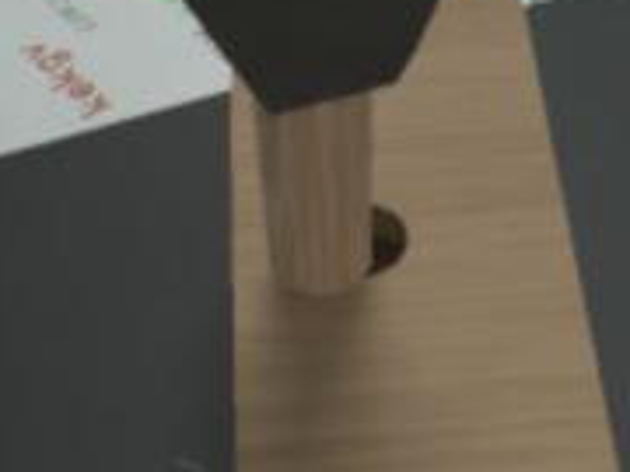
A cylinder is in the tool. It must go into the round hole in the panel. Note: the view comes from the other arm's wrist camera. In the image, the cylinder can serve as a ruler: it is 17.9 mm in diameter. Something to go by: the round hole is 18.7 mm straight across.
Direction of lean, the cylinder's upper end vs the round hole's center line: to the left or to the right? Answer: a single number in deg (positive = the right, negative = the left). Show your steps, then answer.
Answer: Lower end at [319, 255]
30 mm back along its center line: [313, 122]
If it were straight, that would be at [297, 114]
The difference has a component of 14.7 px to the right
At about 6.53 px/mm, that's 14.7 / 6.53 = 2.3 mm
Its upper end leans asin(2.3 / 30) = 4° that way, so its lower end points to the left
So: 4
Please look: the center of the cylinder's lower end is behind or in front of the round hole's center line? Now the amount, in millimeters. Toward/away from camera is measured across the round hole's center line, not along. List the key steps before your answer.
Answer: Lower end at [319, 255], round hole at [356, 239]
Gap along the axis ≈ 2.4 mm
Pushed straight in, it lands at [321, 265]
Its miss has a component of 20.9 px toward the viewer
Scale that way ≈ 4.11 px/mm
Offset = 20.9 / 4.11 = 5.1 mm
So: 5.1 mm in front
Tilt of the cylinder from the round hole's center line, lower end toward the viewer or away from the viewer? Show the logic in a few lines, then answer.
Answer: Lower end at [319, 255]
30 mm back along its center line: [313, 122]
If it were straight, that would be at [297, 114]
The difference has a component of 8.5 px toward the viewer
At about 4.38 px/mm, that's 8.5 / 4.38 = 1.9 mm
Its upper end leans asin(1.9 / 30) = 4° that way, so its lower end points away from the viewer
So: away
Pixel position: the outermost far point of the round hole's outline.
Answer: [350, 203]
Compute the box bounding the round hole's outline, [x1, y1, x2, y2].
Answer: [303, 202, 408, 278]
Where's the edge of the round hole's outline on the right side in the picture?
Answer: [408, 233]
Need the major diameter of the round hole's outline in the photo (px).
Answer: 105
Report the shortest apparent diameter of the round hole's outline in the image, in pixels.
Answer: 75
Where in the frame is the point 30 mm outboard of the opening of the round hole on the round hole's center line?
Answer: [339, 101]
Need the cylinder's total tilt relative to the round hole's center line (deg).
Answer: 6
